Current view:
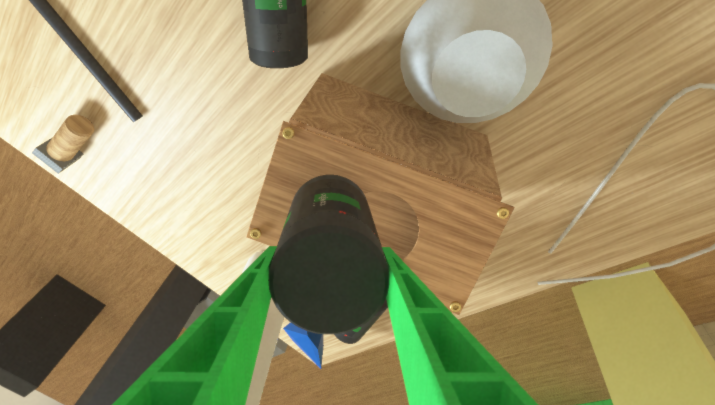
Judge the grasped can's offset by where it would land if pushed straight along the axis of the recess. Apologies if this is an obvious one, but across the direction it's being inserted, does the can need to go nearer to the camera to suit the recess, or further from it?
further
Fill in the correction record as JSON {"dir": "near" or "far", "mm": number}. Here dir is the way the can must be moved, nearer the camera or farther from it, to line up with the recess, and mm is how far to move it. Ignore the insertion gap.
{"dir": "far", "mm": 14.9}
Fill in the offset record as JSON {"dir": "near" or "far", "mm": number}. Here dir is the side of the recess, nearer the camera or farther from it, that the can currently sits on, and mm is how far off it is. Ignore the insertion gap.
{"dir": "near", "mm": 14.9}
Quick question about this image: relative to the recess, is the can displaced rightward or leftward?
It's displaced leftward.
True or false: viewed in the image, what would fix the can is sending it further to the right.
True
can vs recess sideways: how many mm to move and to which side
29.7 mm, right
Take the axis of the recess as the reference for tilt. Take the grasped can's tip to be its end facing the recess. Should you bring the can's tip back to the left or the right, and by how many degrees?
The right, 5.2°
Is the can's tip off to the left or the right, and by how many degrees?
The left, 5.2°
